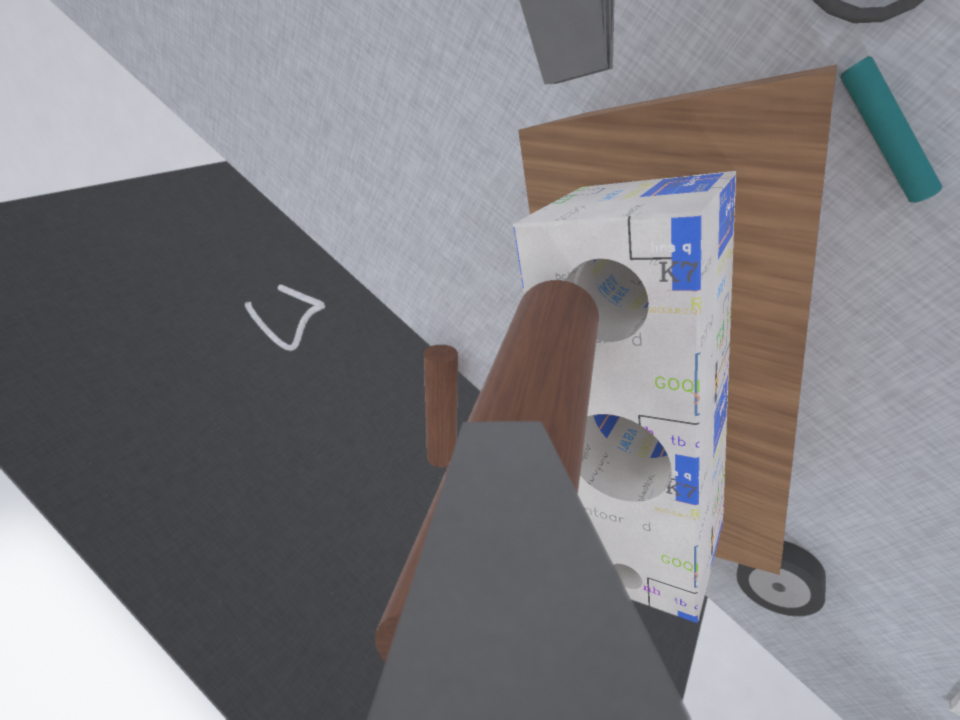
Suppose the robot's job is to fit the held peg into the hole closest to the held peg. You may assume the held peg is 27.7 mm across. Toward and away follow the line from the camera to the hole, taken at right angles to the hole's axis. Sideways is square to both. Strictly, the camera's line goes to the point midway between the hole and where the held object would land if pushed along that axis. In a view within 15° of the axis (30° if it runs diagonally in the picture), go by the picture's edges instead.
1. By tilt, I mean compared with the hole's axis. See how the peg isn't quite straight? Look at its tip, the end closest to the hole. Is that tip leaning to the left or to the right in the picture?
Left

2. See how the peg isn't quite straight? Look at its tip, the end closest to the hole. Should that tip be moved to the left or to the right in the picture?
Right

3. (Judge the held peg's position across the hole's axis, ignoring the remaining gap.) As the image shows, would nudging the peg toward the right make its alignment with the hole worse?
No

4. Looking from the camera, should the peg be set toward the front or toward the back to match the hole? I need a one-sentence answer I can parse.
It should be set toward the front.

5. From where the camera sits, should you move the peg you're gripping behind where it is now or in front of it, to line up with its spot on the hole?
In front
